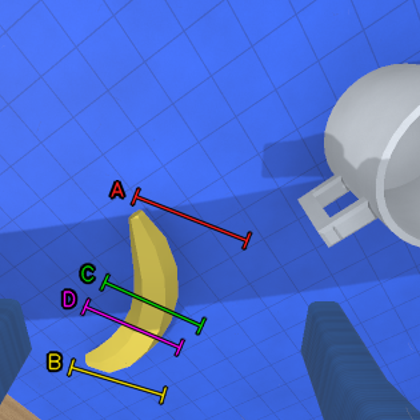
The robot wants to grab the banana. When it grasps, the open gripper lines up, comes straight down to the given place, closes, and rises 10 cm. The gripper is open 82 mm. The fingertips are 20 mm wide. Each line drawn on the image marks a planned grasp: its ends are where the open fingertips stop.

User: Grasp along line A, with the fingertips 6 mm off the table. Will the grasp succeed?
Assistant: No
